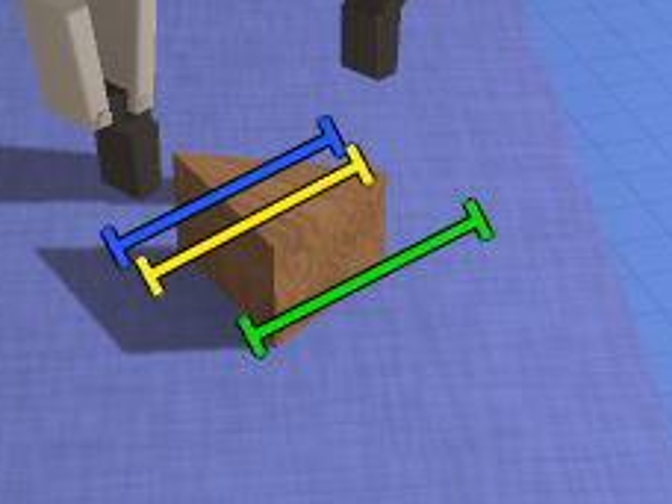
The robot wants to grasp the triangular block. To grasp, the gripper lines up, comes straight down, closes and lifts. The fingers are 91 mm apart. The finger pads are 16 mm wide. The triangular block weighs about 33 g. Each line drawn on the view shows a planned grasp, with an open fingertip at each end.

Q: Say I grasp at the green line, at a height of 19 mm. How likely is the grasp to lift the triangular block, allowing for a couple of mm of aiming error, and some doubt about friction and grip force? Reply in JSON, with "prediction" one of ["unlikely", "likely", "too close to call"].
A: {"prediction": "unlikely"}
